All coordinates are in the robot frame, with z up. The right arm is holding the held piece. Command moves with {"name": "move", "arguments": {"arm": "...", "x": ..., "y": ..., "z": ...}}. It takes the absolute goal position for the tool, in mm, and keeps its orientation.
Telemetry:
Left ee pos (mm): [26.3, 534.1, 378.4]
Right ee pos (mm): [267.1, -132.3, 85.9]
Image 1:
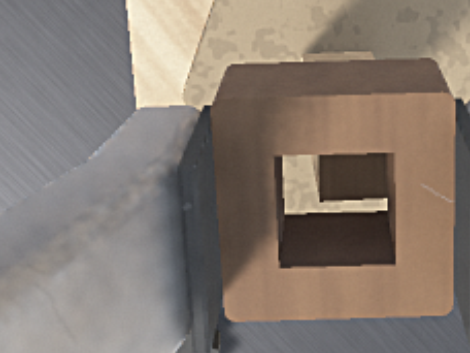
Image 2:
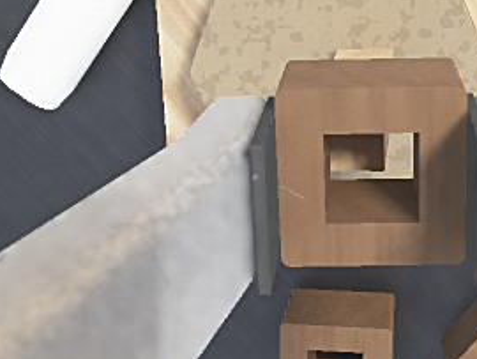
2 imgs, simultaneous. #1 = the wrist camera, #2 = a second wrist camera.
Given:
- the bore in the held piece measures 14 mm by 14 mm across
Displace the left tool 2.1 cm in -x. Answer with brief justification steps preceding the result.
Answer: Now at [26.3, 534.1, 378.4]
Move by [-21.0, 0.0, 0.0]
x: 26.3 - 21.0 = 5.3
y: 534.1 + 0.0 = 534.1
z: 378.4 + 0.0 = 378.4
So: {"name": "move", "arguments": {"arm": "left", "x": 5.3, "y": 534.1, "z": 378.4}}
